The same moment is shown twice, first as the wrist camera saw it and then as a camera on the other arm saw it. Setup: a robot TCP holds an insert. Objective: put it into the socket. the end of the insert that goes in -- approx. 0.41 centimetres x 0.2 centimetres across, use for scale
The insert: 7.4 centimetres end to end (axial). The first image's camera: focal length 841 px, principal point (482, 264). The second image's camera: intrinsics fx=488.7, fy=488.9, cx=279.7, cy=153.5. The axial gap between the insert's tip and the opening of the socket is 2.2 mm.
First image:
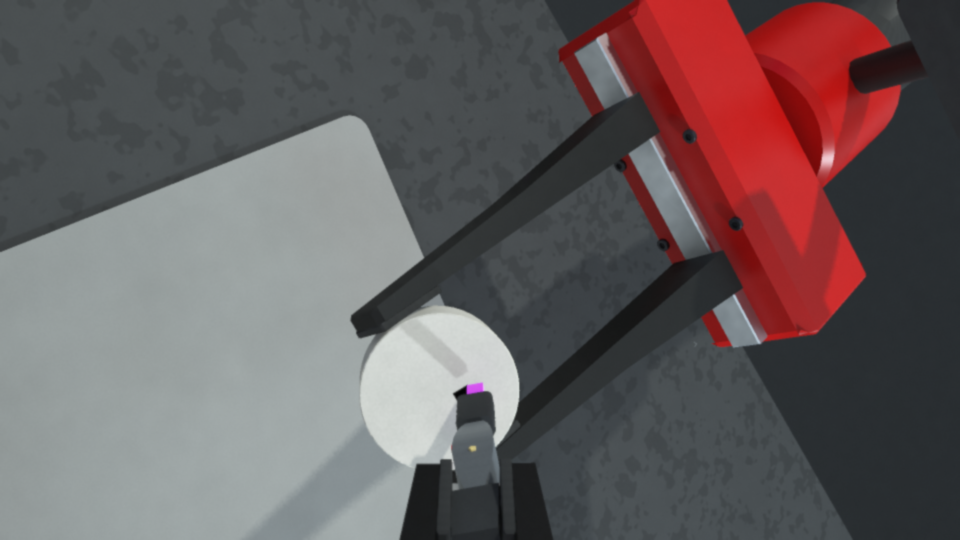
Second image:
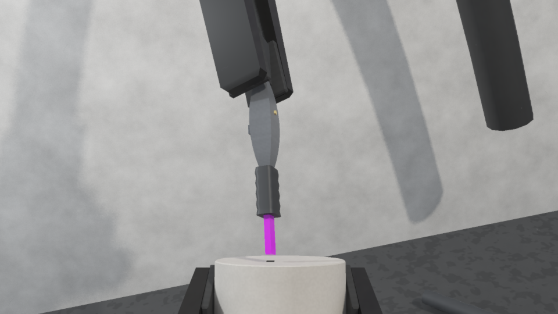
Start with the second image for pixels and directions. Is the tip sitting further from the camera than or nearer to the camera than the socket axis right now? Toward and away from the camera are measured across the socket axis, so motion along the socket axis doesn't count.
Nearer
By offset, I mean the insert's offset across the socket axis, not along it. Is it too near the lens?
Yes
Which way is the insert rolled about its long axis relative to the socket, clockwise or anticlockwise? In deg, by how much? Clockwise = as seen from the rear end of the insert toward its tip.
Clockwise, 19.0 degrees
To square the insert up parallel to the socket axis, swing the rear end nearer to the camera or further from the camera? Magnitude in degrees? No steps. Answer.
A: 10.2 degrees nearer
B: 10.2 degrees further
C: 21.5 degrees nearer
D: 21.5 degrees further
A
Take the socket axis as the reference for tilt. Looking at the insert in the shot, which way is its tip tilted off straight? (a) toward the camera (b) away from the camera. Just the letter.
a
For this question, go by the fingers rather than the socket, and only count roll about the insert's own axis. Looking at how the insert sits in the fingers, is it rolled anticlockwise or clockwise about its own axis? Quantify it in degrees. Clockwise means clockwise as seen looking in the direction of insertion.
Anticlockwise, 10.3 degrees
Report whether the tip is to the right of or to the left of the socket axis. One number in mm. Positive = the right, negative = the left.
0.1
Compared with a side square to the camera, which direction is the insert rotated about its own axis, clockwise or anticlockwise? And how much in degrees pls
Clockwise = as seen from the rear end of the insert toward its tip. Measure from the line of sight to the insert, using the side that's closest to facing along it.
Hard to tell from this view: somewhere between 36.0 degrees clockwise and 1.0 degrees clockwise. A closer look or another angle would help.
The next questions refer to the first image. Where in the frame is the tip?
(475, 387)
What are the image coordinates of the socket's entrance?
(462, 392)
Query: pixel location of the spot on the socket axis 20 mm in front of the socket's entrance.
(472, 411)
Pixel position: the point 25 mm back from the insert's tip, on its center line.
(475, 425)
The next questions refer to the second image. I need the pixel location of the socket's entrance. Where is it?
(270, 261)
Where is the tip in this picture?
(270, 254)
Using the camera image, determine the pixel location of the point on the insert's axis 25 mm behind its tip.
(267, 175)
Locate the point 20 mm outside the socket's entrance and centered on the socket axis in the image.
(270, 196)
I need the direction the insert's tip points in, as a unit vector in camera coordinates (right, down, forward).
[0.05, 0.95, -0.31]
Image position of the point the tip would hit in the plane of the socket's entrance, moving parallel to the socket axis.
(270, 262)
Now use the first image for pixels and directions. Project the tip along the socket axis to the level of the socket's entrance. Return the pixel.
(474, 385)
